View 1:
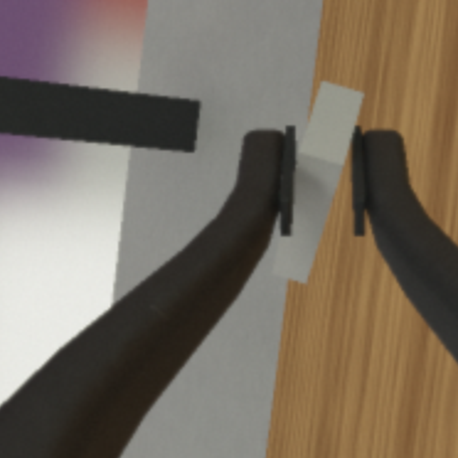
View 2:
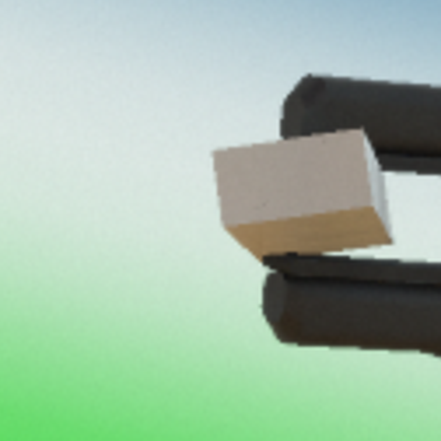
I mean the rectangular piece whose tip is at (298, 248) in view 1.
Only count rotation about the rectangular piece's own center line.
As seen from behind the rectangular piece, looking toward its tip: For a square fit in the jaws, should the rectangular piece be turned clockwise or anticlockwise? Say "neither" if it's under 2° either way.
anticlockwise
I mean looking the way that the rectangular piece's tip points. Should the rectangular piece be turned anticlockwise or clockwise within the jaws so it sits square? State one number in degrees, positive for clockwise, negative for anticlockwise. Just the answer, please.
-15
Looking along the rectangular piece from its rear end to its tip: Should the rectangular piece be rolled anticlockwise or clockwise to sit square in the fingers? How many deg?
15° anticlockwise
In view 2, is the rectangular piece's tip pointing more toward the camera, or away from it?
toward
